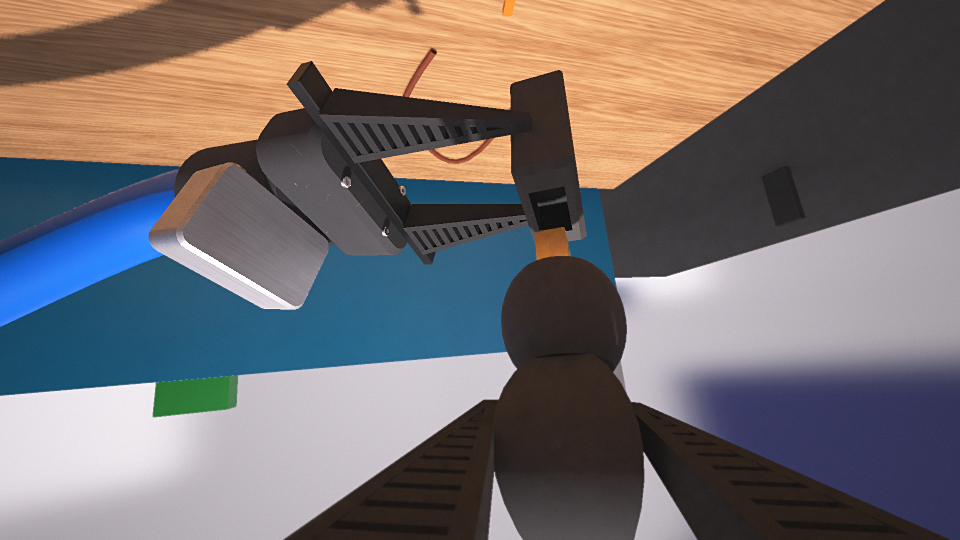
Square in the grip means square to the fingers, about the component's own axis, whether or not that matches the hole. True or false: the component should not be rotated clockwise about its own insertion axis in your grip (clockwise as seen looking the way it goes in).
False
